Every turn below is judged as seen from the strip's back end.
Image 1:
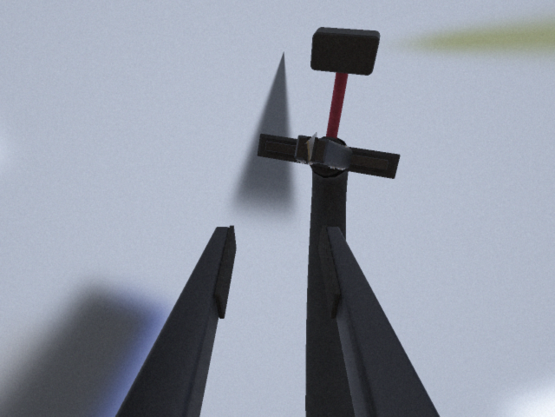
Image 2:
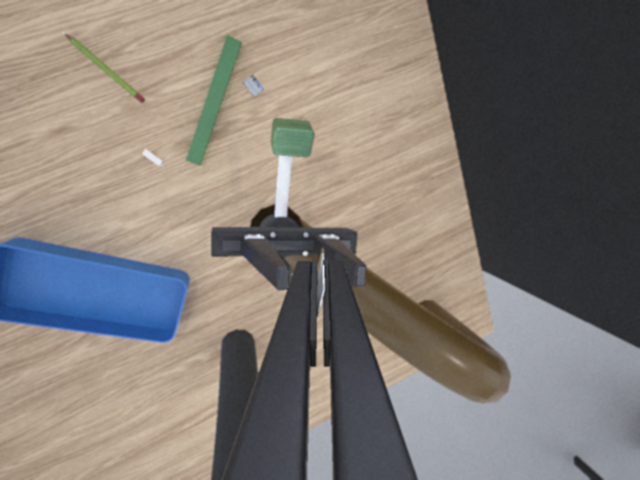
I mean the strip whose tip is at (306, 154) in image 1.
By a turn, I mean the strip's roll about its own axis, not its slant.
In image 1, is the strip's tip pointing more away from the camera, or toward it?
Toward

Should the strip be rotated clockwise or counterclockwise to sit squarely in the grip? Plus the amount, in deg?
Counterclockwise, 12°
